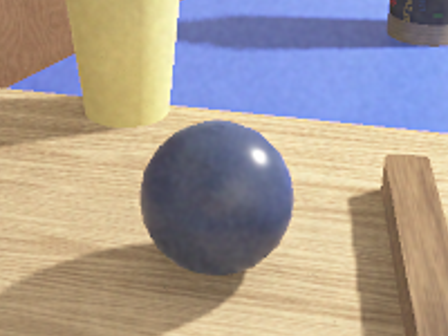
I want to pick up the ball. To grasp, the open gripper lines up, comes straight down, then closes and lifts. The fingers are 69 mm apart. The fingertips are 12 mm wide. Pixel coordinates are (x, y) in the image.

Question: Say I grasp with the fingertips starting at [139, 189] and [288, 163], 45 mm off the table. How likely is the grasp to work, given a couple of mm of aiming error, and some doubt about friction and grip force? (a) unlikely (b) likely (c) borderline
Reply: c
